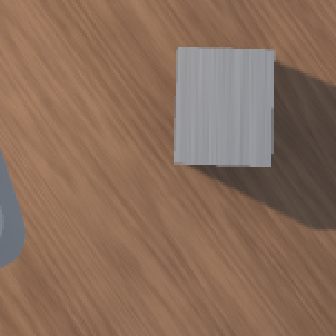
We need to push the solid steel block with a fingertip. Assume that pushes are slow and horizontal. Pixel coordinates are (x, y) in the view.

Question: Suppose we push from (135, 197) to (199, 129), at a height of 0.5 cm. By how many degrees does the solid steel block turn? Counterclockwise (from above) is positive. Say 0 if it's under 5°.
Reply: 0
